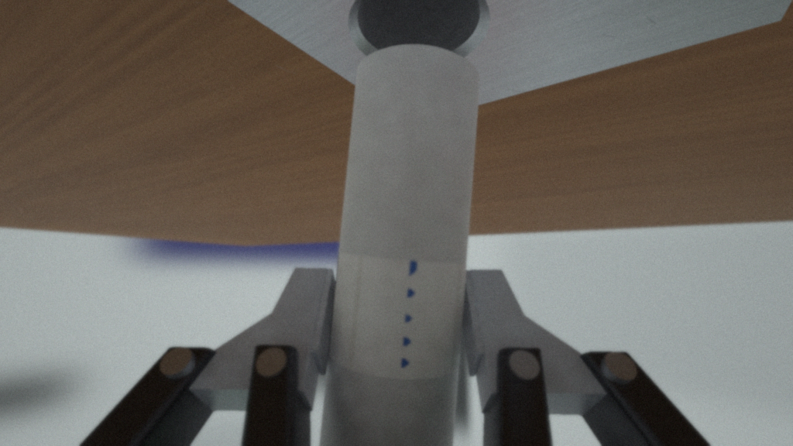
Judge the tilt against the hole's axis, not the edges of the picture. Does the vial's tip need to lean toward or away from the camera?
It needs to lean away from the camera.

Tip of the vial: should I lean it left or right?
Left.
